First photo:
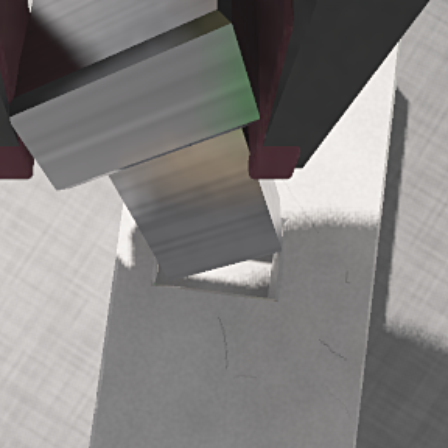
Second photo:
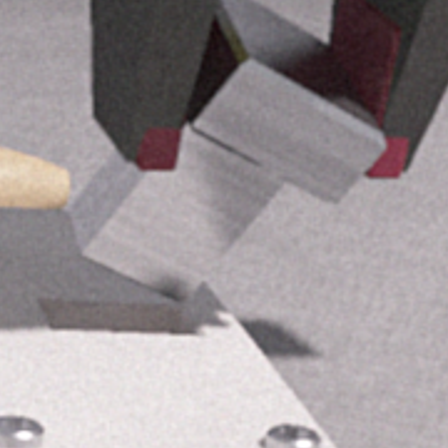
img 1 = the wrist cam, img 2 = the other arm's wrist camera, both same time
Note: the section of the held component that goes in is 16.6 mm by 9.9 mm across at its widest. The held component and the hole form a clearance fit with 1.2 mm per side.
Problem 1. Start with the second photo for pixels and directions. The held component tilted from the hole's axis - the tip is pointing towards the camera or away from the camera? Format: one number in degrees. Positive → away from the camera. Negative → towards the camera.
12

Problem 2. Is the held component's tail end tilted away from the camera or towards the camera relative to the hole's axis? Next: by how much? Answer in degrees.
Towards, 12 degrees

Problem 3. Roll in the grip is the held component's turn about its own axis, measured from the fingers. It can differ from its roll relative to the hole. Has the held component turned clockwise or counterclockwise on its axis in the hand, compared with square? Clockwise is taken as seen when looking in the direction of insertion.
Clockwise

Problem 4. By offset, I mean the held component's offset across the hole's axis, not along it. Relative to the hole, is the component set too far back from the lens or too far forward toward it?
Too far back from the lens, 2 mm.

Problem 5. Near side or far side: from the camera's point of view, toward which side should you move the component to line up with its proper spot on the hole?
Near side

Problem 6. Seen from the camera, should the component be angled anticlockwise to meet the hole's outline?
No

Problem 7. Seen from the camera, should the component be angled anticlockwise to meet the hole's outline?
No

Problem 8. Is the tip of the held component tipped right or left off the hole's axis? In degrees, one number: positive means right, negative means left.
-30

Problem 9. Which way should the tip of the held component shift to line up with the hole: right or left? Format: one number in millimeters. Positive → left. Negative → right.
0
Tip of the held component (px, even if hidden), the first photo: x=225, y=243
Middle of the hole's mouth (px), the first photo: x=219, y=251
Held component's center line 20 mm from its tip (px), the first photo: x=174, y=125
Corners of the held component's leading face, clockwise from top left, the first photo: x=176, y=235, x=277, y=205, x=279, y=252, x=174, y=279
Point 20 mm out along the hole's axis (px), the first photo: x=240, y=184
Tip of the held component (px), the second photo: x=123, y=258
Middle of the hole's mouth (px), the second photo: x=120, y=317
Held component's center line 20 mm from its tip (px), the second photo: x=216, y=145
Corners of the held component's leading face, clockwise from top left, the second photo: x=69, y=215, x=162, y=260, x=177, y=302, x=81, y=256
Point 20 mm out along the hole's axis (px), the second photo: x=137, y=165
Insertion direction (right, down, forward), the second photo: [-0.11, 0.99, 0.13]
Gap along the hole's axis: 7 mm
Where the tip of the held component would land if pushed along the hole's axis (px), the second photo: x=117, y=312
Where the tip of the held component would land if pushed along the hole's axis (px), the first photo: x=218, y=263

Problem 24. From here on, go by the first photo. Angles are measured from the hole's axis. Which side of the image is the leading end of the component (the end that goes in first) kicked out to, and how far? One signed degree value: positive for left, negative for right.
-30°
